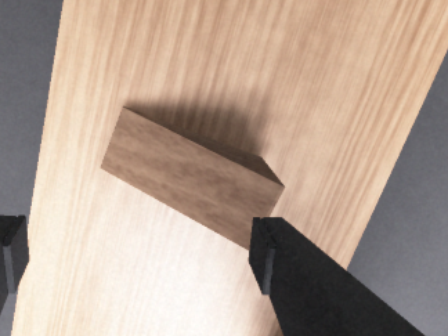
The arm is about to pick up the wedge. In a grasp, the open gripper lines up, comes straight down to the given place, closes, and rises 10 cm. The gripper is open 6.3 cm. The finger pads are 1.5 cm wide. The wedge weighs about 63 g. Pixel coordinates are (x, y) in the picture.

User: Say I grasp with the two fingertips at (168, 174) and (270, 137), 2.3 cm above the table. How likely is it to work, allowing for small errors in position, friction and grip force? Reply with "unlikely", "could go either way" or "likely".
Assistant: unlikely
